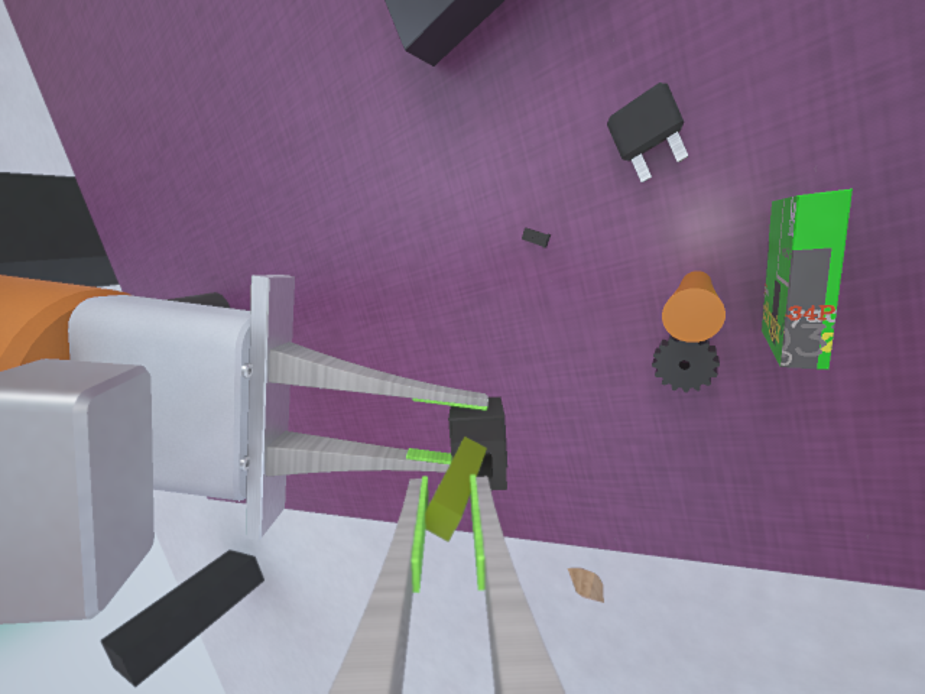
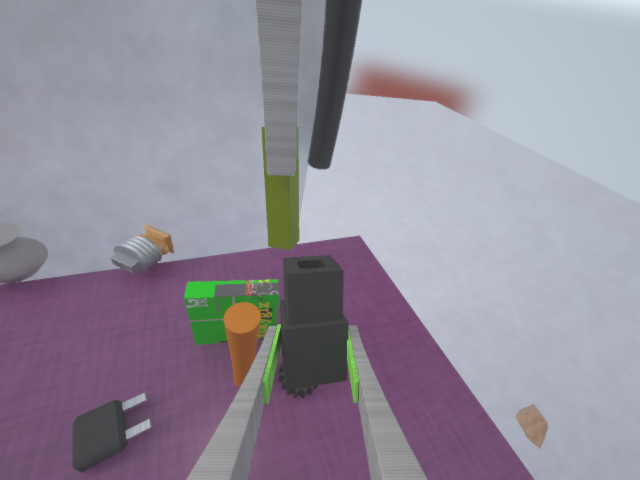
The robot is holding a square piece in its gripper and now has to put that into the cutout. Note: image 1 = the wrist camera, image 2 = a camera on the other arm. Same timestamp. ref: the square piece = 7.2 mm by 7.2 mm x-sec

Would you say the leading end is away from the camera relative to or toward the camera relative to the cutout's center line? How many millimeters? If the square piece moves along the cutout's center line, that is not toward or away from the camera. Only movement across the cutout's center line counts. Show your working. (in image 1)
Image 1: leading end at [470, 452], cutout at [479, 466]
Image 2: leading end at [284, 243], cutout at [311, 263]
Let g be the gap along the axis, d the offset away from image 1's camera, and s the offset to the right in image 1
s ≈ -2.5 mm
In image 1 it looks -3.9 mm out along the axis: 0.47 g + 0.88 d + 0.02 s = -3.9
In image 2 it looks 6.1 mm out along the axis: 0.95 g + 0.04 d + 0.31 s = 6.1
Solving: g = 7.6 mm, d = -8.4 mm
So: toward, 8.4 mm
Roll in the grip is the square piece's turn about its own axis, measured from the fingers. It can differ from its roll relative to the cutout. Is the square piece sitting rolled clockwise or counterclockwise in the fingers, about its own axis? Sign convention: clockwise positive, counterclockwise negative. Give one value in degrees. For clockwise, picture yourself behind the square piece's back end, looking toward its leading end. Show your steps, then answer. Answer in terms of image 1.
Across its leading end, its midline runs from [459, 446] to [481, 458]
Square in the fingers, that would run from [458, 451] to [483, 453]
So it's rolled about 26° clockwise
So: 26
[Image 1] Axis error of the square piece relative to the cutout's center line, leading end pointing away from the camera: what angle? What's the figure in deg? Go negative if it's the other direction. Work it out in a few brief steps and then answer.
Leading end at [470, 452]
30 mm back along its center line: [443, 514]
If it were straight, that would be at [470, 516]
The difference has a component of 0.7 px toward the camera
At about 4.21 px/mm, that's 0.7 / 4.21 = 0.2 mm
Its back end leans asin(0.2 / 30) = 0° that way
So: 0
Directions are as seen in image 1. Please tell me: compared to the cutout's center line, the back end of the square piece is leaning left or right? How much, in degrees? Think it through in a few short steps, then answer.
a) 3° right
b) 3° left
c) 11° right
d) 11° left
Leading end at [470, 452]
30 mm back along its center line: [443, 514]
If it were straight, that would be at [470, 516]
The difference has a component of 26.9 px left
At about 4.68 px/mm, that's 26.9 / 4.68 = 5.7 mm
Its back end leans asin(5.7 / 30) = 11° that way, so its leading end points right
So: d
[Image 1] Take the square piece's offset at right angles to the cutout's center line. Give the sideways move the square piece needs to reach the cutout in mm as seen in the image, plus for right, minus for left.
+2.5 mm
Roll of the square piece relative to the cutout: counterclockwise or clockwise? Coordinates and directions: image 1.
clockwise
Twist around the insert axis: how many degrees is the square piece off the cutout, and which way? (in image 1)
29°, clockwise
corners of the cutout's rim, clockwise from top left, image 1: [464, 455], [491, 453], [493, 478], [466, 479]
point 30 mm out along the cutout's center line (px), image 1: [481, 529]
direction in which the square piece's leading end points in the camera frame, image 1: [0.22, -0.19, 0.96]
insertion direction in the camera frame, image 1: [0.03, -0.19, 0.98]
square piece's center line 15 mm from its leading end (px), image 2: [282, 194]
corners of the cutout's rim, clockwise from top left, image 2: [296, 260], [321, 259], [326, 266], [300, 268]
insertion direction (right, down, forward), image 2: [0.00, 0.97, 0.23]
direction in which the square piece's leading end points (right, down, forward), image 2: [-0.02, 0.91, 0.41]
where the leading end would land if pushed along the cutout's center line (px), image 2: [284, 267]
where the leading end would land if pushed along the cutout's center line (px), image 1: [470, 441]
